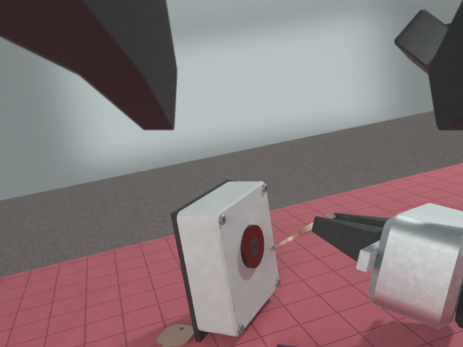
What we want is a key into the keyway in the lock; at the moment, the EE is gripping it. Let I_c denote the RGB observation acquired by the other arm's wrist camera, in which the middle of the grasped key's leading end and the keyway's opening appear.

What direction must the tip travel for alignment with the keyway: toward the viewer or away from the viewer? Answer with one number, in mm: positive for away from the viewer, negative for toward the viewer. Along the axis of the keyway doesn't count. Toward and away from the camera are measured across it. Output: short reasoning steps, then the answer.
Tip at (270,250), keyway at (255,246)
Gap along the axis ≈ 13.1 mm
Pushed straight in, it lands at (253,248)
Its miss has a component of 1.4 px toward the viewer
Scale that way ≈ 0.62 px/mm
Offset = 1.4 / 0.62 = 2.3 mm
Final answer: 2.3
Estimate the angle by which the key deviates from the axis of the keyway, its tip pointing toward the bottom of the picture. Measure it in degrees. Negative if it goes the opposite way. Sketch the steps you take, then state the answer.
Tip at (270,250)
50 mm back along its center line: (330,216)
If it were straight, that would be at (339,254)
The difference has a component of 37.5 px toward the top of the picture
At about 1.52 px/mm, that's 37.5 / 1.52 = 24.7 mm
Its back end leans asin(24.7 / 50) = 30° that way, so its tip points toward the bottom of the picture
Final answer: 30
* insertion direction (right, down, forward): [-0.88, 0.02, 0.48]
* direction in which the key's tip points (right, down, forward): [-0.79, 0.50, 0.34]
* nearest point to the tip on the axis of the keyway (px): (271,247)
